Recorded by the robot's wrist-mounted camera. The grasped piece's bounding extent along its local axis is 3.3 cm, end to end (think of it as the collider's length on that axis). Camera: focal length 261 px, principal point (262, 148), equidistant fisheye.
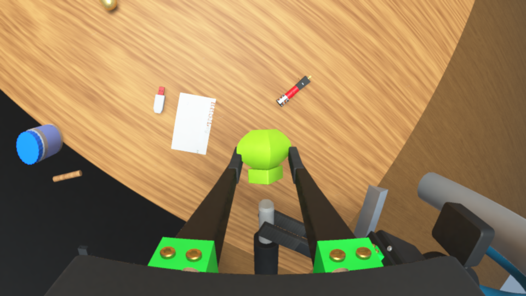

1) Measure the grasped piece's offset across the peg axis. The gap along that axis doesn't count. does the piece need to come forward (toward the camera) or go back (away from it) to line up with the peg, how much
forward, 3.2 mm
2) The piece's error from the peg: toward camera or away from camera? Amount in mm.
Away from camera, 3.2 mm.
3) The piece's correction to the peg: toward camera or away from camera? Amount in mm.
Toward camera, 3.2 mm.
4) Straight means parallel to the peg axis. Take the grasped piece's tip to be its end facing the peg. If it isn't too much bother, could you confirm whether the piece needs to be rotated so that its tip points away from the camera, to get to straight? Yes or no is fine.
Yes
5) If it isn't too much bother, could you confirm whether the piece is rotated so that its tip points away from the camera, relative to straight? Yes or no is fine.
No
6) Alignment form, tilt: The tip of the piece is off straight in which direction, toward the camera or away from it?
The tip is off straight by 10° toward the camera.
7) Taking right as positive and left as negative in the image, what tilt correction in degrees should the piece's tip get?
-2°
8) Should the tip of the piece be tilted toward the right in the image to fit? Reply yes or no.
no
